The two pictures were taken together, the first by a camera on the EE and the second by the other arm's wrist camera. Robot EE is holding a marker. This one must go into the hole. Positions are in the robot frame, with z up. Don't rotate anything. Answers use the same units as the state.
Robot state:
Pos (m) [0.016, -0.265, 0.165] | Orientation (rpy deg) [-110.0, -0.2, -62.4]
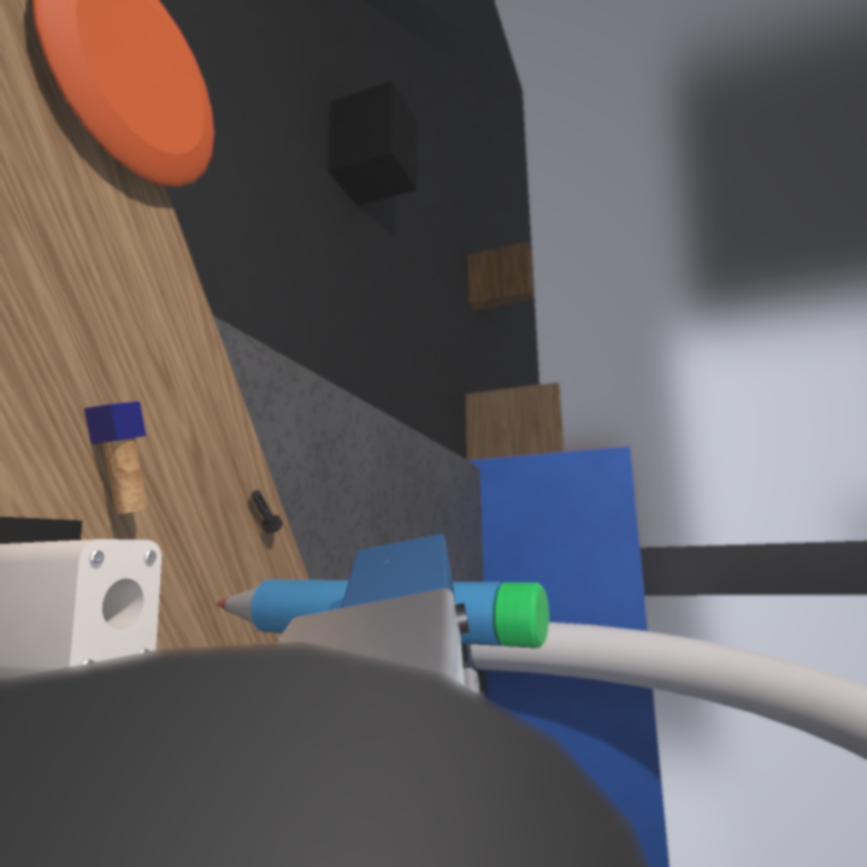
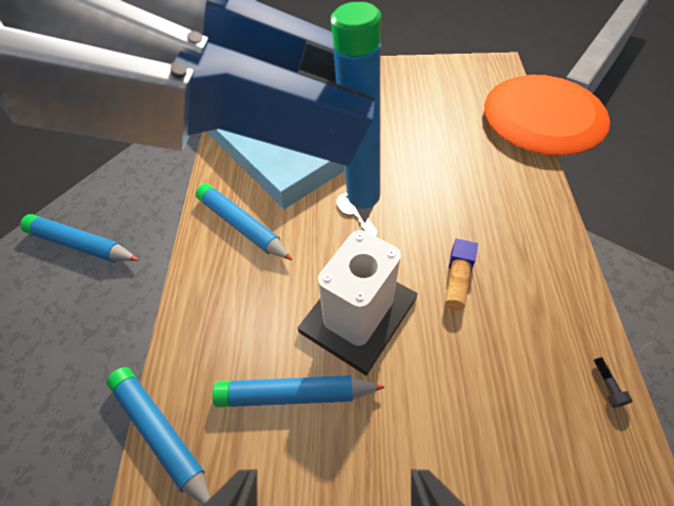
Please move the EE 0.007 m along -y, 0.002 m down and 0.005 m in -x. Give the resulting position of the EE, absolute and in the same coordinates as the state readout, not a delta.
[0.011, -0.272, 0.163]
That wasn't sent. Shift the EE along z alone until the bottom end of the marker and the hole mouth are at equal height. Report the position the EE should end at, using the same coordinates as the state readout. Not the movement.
[0.016, -0.265, 0.126]
